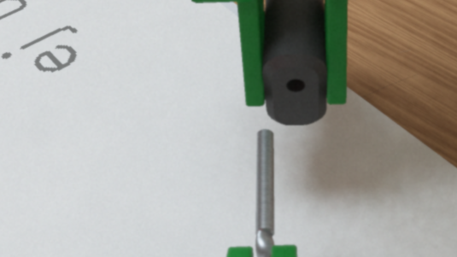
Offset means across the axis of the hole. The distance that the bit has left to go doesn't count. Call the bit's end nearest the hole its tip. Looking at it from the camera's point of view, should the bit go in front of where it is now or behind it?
front

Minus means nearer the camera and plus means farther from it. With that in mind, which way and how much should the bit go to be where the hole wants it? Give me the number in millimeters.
-0.8 mm

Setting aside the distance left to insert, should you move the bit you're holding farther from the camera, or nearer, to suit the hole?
Nearer

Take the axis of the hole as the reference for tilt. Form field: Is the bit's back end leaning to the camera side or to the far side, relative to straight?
The back end leans 2° to the camera side.

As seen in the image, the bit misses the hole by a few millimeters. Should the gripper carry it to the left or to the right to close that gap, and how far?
To the right, 7.7 mm

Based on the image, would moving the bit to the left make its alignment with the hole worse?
Yes
